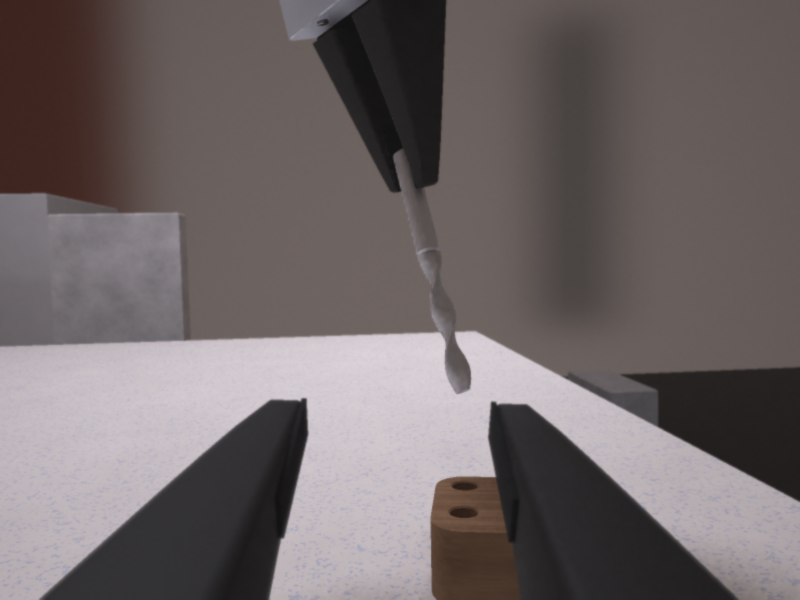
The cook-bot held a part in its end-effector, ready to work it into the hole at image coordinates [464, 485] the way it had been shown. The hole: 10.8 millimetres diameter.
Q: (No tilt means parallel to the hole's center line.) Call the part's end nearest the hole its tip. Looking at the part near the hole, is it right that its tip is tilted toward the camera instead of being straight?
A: Yes
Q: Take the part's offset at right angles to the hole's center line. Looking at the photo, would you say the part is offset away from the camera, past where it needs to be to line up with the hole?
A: No
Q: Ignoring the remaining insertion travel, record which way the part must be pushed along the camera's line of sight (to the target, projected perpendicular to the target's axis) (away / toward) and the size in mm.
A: Away, 17.0 mm
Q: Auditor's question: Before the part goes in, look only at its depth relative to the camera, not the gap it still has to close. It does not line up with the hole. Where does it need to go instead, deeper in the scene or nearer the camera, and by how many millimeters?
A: Deeper in the scene, 17.0 mm
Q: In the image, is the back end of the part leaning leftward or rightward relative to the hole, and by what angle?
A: Leftward, 13°
